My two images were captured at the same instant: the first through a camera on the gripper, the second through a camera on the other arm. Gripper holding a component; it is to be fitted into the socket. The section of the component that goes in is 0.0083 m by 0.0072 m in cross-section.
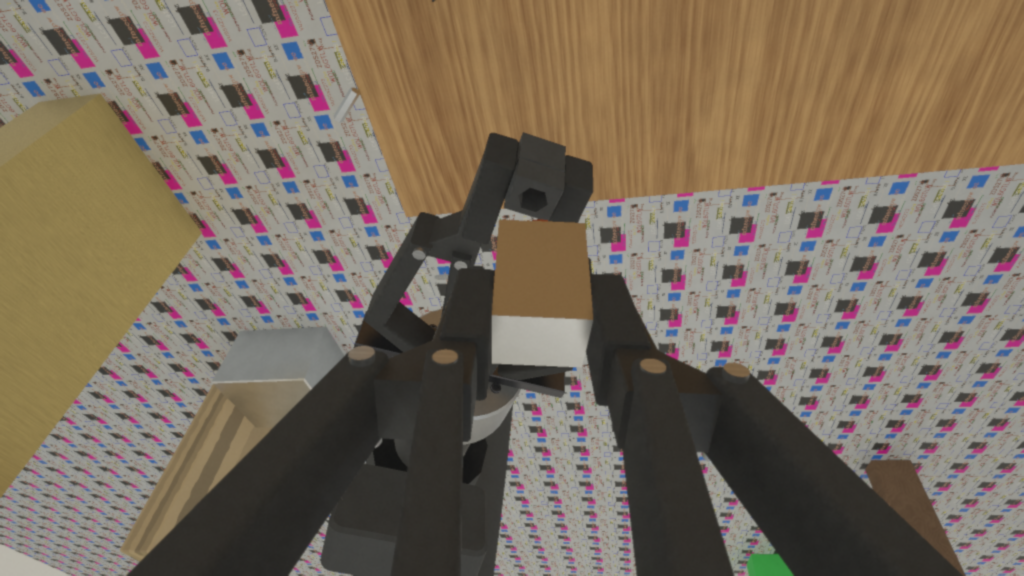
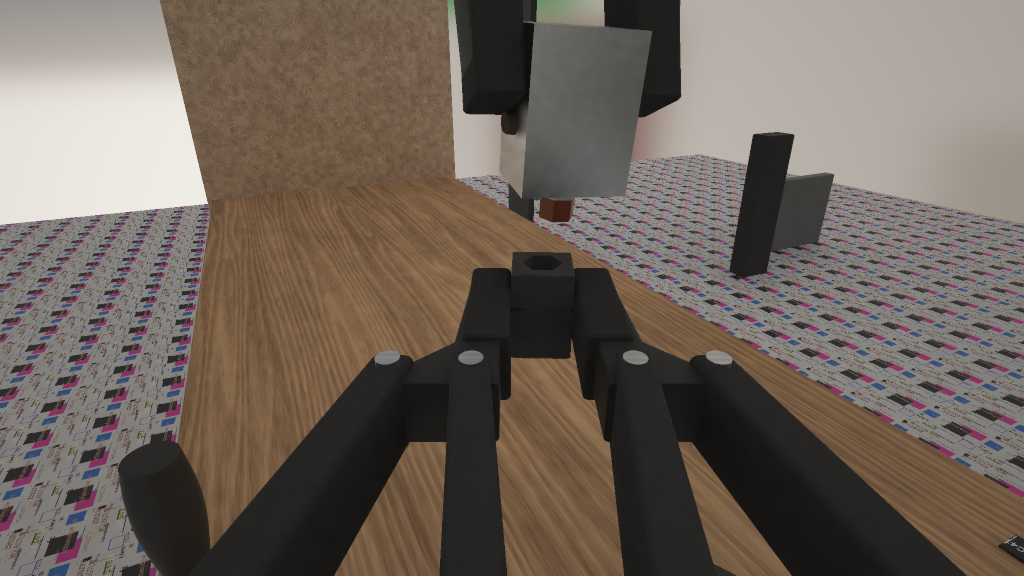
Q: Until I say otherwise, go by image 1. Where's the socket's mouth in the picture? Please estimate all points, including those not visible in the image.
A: [532, 200]
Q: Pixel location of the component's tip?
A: [539, 228]
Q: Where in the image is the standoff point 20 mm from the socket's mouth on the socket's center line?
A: [528, 246]
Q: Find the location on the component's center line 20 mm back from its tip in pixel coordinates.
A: [539, 280]
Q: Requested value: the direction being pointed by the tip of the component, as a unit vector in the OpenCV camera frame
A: [0.03, -0.76, 0.64]
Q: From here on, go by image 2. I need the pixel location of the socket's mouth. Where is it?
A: [542, 262]
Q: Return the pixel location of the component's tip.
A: [555, 216]
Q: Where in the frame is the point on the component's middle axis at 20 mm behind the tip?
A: [564, 128]
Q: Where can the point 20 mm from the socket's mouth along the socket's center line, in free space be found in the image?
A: [544, 181]
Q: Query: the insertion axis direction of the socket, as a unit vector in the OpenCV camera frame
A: [0.00, 0.89, 0.46]
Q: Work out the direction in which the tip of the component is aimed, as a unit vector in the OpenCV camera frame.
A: [-0.06, 0.89, 0.46]
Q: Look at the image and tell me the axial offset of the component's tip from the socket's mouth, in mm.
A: 11.6
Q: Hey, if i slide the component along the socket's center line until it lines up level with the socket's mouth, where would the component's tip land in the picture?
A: [553, 262]
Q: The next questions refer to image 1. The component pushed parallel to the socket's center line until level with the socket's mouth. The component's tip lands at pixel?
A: [541, 202]
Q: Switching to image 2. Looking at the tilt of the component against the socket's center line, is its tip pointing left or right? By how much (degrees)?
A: 4° left
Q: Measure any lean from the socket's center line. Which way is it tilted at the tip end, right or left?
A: left
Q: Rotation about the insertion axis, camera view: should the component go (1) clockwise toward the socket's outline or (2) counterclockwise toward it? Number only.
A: 1
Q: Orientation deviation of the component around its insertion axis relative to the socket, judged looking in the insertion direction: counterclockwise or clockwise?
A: counterclockwise
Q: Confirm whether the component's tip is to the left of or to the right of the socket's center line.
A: right
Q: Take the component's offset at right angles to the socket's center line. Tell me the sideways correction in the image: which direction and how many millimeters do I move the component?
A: Left, 2.8 mm
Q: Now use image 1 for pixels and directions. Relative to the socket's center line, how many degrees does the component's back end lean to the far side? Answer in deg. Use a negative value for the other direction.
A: +1
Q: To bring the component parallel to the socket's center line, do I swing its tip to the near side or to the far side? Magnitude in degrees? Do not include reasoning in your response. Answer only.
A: 1° to the far side
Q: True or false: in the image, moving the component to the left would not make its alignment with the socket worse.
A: True
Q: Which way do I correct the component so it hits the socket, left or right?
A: left
